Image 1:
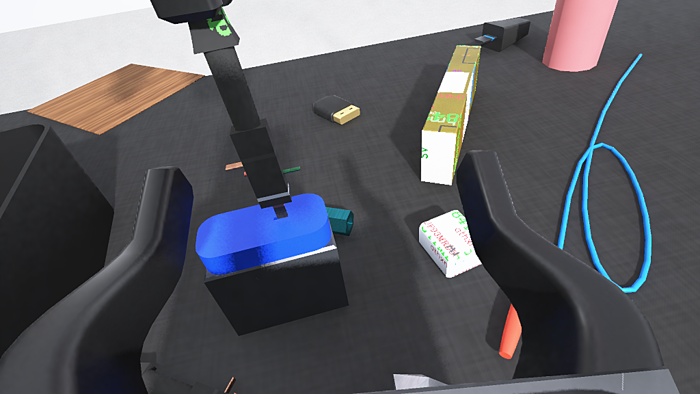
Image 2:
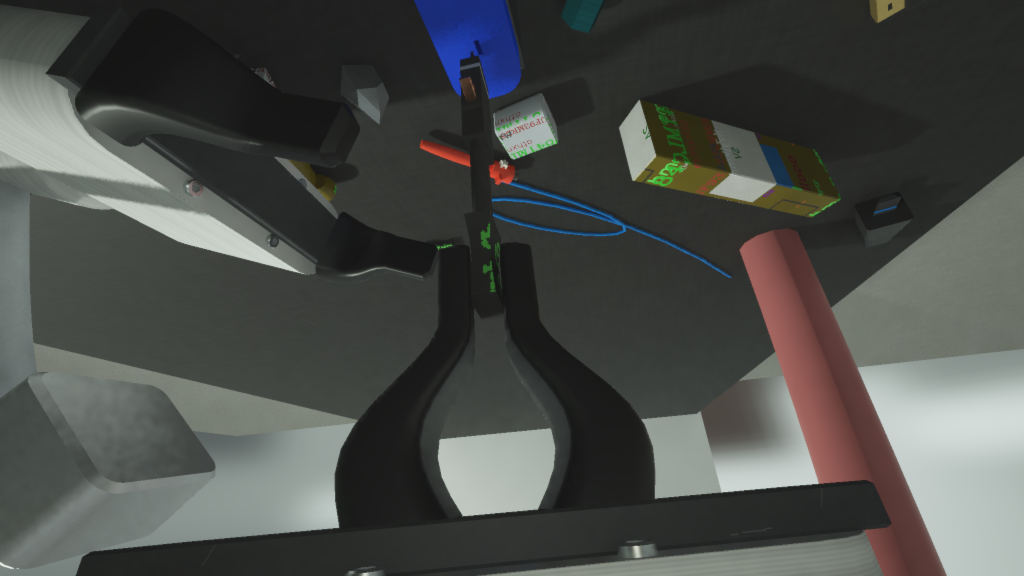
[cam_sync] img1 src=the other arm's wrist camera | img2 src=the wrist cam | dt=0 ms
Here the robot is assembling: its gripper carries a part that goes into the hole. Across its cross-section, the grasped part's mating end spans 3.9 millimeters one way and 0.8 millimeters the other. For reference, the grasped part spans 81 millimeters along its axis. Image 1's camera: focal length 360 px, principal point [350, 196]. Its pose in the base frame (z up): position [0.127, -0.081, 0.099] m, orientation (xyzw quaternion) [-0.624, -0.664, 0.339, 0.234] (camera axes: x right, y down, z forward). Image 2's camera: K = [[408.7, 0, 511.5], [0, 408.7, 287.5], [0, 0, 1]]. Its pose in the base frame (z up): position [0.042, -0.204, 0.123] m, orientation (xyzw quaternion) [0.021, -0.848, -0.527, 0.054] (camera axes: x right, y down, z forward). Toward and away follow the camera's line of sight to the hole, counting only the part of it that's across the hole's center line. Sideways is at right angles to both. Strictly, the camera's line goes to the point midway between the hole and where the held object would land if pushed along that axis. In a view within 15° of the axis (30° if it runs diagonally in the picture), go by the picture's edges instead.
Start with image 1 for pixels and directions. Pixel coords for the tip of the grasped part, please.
[282, 217]
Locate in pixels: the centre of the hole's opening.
[279, 217]
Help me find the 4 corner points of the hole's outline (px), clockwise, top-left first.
[273, 217], [285, 214], [285, 217], [273, 220]
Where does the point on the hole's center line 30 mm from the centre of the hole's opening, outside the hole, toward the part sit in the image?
[256, 151]
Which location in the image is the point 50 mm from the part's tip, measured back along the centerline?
[234, 89]
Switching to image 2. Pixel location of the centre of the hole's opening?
[478, 47]
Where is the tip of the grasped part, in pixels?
[473, 57]
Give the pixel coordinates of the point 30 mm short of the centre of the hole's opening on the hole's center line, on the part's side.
[482, 121]
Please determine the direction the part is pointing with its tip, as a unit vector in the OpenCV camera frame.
[-0.08, -0.88, 0.47]
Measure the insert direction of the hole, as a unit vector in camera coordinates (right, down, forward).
[-0.07, -0.90, 0.44]
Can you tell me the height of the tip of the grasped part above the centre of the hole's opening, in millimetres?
1.6 mm
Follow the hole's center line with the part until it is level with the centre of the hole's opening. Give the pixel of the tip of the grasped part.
[473, 54]
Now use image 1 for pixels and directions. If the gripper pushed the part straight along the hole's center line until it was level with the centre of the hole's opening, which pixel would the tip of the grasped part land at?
[283, 220]
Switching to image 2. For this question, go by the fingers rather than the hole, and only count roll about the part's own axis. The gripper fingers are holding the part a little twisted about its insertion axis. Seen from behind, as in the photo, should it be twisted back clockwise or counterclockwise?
Clockwise
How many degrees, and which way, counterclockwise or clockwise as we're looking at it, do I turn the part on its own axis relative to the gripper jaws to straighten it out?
12 degrees clockwise
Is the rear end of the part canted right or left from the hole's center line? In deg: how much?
right, 1°
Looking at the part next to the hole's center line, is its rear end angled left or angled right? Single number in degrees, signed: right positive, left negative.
1
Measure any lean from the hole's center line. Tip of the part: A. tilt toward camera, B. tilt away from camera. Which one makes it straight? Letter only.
A
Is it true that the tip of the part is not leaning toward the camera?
Yes
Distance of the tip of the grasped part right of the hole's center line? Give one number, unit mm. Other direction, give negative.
-1.6
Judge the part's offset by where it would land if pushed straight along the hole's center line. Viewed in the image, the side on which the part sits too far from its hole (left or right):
Left
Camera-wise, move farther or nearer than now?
Nearer
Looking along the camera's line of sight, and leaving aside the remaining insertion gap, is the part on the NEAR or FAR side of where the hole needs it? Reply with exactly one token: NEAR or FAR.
FAR
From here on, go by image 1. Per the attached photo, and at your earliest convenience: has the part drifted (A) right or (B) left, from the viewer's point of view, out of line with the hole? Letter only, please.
A
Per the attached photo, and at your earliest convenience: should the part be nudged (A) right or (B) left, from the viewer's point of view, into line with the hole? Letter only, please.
B
